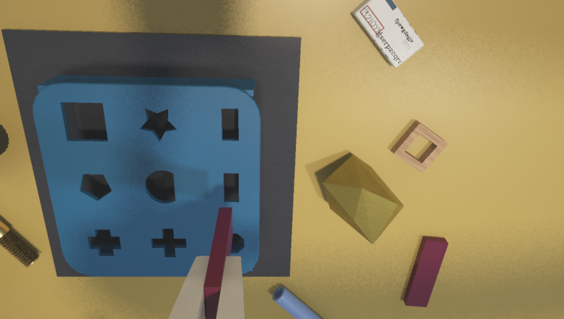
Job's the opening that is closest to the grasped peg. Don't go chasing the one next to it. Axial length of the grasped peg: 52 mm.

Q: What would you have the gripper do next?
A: It's lined up and straight, so slide it straight in.
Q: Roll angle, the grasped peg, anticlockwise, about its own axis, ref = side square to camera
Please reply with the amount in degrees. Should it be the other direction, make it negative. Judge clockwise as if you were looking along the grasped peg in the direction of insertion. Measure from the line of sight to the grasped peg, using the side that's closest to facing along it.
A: 8.9
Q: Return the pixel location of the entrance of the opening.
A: [231, 187]
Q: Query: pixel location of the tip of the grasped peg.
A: [226, 220]
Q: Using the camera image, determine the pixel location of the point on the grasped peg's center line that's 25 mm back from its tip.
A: [220, 255]
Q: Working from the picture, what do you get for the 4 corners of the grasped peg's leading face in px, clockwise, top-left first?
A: [221, 207], [230, 207], [231, 233], [221, 233]
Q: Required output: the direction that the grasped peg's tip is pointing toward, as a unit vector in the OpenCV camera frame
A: [-0.04, -0.40, 0.92]
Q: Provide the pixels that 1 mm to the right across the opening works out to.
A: 2.0
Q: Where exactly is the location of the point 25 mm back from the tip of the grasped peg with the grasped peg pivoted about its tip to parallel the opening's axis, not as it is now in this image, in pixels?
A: [220, 255]
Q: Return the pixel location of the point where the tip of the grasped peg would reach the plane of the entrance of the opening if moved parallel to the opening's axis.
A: [231, 189]
